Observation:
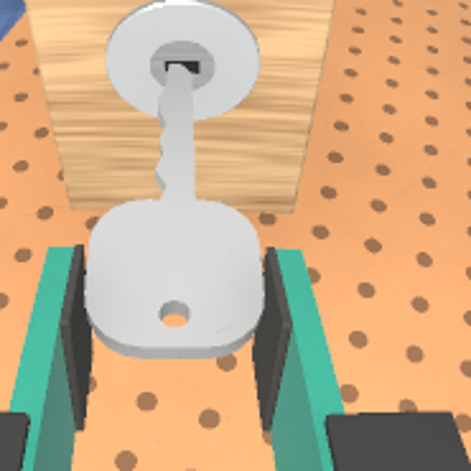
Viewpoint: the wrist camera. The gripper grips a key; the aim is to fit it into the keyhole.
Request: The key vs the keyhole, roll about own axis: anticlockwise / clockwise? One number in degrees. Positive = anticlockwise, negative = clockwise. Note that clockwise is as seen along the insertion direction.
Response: -2

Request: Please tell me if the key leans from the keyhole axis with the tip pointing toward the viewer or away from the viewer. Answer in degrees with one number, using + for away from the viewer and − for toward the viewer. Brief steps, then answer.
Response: If it were straight, the key would be seen about 37° from end-on
It's seen about 38° from end-on
Its tail end leans 38 - 37 = 1° away from the viewer, so its tip points toward the viewer
Answer: -1
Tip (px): (174, 68)
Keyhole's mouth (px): (182, 66)
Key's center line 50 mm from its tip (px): (174, 307)
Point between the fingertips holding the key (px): (173, 301)
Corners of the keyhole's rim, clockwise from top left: (164, 60), (200, 60), (200, 73), (165, 72)
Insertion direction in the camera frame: [0.03, -0.88, 0.48]
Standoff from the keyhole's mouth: 1.3 mm
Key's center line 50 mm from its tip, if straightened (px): (160, 304)
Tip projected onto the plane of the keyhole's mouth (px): (175, 64)
